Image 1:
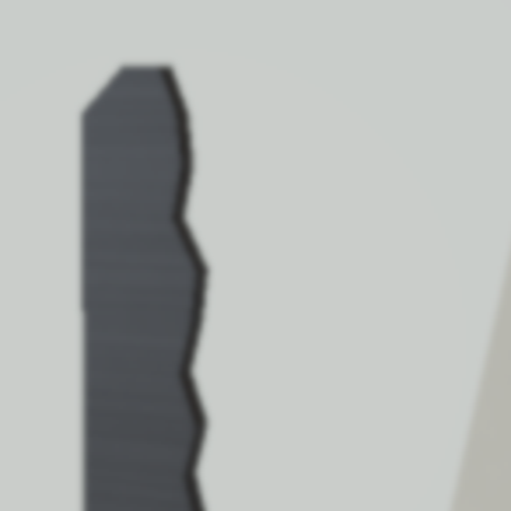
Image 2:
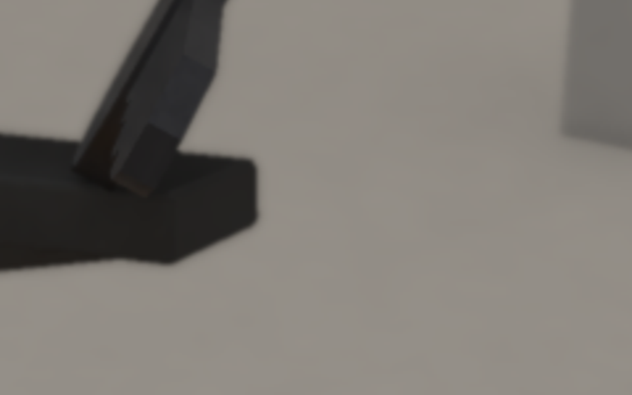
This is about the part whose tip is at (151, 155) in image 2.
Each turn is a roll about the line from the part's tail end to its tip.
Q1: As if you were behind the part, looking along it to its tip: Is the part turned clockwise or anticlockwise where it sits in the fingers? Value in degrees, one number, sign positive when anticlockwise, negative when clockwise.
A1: +30
